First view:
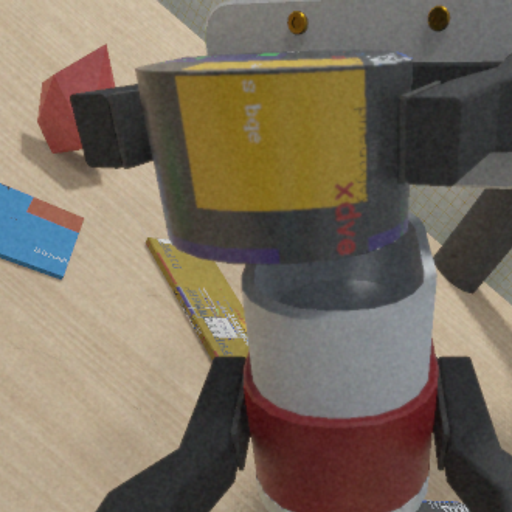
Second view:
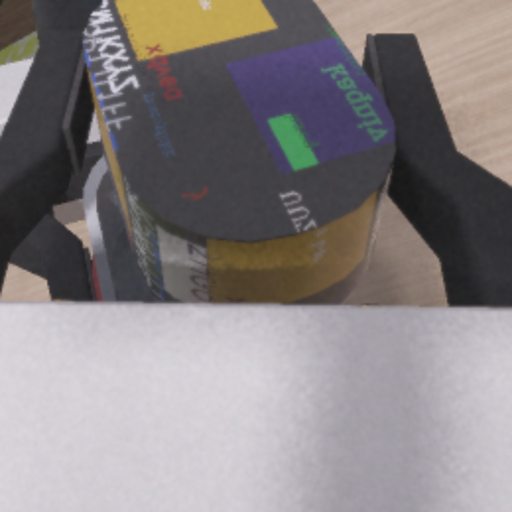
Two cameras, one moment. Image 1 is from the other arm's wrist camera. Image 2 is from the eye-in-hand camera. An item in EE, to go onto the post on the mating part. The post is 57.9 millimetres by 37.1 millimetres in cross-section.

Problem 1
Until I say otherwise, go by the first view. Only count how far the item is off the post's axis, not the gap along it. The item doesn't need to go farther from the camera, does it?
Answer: Yes, it does.
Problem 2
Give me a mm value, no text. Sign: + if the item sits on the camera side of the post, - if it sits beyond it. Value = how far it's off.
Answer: 1.1
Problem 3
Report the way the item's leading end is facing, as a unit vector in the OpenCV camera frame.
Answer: [0.03, 0.86, 0.52]
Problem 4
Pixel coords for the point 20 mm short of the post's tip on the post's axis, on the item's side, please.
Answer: (338, 148)
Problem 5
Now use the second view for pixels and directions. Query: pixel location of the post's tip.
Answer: (191, 228)
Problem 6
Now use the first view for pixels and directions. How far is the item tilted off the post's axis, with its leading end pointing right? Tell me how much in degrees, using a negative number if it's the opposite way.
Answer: +1
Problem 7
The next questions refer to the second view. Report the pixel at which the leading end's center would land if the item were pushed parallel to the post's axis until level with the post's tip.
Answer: (233, 208)
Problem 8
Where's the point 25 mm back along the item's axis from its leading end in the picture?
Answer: (228, 77)
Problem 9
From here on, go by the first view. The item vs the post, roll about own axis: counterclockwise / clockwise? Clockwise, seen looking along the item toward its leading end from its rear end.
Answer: counterclockwise
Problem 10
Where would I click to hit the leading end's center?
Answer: (294, 208)
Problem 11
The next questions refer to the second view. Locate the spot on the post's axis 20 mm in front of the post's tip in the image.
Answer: (180, 153)
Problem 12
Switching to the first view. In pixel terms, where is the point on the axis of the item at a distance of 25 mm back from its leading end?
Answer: (283, 62)
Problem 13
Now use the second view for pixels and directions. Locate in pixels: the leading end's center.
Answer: (230, 175)
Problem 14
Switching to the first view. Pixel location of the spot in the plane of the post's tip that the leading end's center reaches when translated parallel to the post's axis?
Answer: (297, 252)
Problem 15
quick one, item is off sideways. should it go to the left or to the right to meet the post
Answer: to the right
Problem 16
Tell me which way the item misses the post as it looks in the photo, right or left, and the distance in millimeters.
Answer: Left, 8.8 millimeters
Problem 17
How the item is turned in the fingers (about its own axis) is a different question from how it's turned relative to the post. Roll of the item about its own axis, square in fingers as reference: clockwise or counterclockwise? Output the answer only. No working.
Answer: counterclockwise
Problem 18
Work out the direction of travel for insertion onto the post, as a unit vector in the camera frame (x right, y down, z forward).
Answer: [0.00, 0.81, 0.59]
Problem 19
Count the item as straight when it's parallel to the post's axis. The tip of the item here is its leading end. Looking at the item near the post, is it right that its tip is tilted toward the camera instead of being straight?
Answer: Yes
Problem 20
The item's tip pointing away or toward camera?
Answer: toward
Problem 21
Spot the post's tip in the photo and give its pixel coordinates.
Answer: (340, 249)
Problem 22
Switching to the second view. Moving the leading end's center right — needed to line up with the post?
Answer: no
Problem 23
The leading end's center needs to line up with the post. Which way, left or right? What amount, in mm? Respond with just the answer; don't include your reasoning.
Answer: left, 8.2 mm
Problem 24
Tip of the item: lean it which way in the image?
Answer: Right
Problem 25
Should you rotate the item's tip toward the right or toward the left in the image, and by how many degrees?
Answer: Toward the right, 2°
